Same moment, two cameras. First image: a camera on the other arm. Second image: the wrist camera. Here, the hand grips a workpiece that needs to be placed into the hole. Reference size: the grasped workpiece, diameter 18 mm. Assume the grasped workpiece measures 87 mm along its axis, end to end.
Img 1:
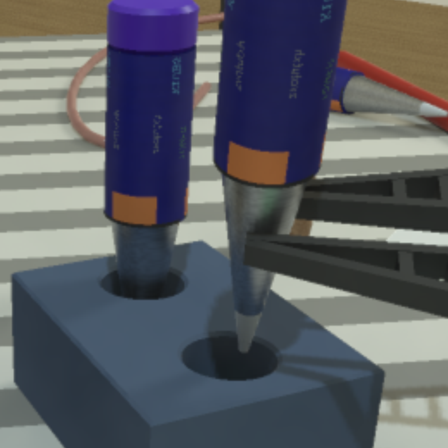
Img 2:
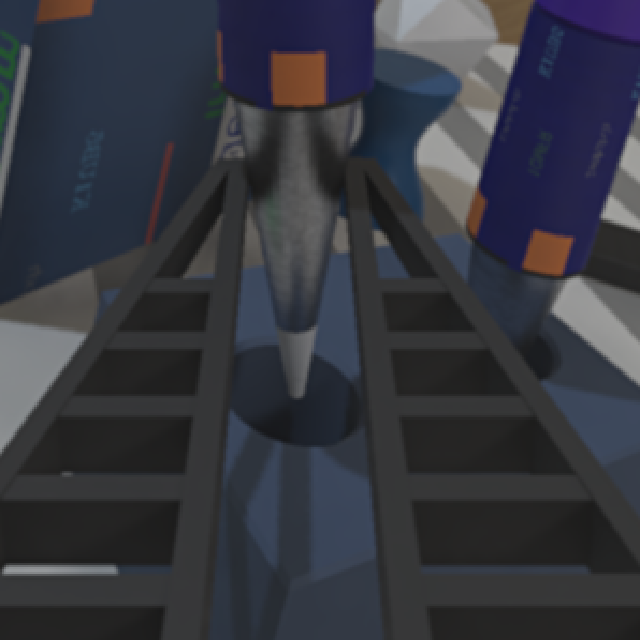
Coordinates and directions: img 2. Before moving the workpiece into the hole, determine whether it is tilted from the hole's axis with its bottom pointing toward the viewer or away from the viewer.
away

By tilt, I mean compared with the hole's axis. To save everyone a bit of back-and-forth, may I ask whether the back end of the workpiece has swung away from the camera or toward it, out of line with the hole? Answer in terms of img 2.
Toward

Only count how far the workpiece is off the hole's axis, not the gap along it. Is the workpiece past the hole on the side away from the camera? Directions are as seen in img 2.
No

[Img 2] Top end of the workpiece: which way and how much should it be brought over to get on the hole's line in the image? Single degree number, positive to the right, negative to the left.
12.9°

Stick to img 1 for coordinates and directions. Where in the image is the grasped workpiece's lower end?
x=243, y=349

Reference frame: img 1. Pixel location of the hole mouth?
x=229, y=354

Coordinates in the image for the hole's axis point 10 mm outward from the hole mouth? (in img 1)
x=233, y=308

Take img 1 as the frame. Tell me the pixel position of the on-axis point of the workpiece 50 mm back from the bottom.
x=271, y=120

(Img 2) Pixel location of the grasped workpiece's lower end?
x=296, y=392

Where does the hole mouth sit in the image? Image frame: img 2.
x=293, y=387

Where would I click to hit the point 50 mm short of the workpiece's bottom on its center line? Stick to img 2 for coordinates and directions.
x=296, y=20

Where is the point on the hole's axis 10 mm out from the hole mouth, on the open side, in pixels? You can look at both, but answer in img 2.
x=311, y=320

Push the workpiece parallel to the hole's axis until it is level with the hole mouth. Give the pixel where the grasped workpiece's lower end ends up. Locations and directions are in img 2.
x=294, y=401

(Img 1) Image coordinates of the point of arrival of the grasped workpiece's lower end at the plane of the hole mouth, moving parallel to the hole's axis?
x=243, y=355
